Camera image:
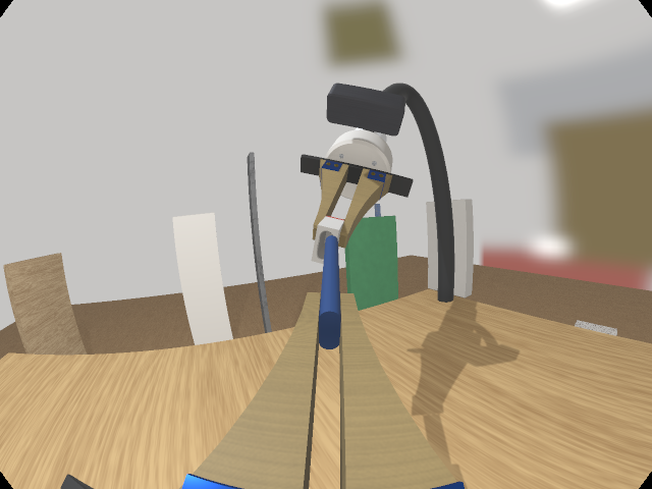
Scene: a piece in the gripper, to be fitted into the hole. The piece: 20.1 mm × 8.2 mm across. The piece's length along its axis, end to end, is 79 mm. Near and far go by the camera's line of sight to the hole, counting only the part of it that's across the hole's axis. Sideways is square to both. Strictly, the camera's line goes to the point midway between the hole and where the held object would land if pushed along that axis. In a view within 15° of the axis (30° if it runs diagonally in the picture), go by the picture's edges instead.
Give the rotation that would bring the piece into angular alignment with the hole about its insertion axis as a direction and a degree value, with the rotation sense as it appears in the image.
clockwise 10 deg
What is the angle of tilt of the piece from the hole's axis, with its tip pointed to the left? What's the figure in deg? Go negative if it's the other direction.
+10
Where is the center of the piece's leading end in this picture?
(331, 249)
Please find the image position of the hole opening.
(324, 246)
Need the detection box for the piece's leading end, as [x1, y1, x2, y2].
[325, 235, 337, 263]
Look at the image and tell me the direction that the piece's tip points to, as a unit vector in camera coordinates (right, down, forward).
[0.03, -0.38, 0.93]
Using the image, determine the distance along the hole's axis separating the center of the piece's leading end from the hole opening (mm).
1.1
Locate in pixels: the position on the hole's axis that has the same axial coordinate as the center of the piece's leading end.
(324, 246)
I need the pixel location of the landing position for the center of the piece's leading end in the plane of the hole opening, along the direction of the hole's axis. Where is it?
(331, 249)
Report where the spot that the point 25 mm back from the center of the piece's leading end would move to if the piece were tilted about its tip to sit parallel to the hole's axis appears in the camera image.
(323, 265)
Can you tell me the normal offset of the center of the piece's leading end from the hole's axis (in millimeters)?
5.1
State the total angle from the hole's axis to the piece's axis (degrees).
10
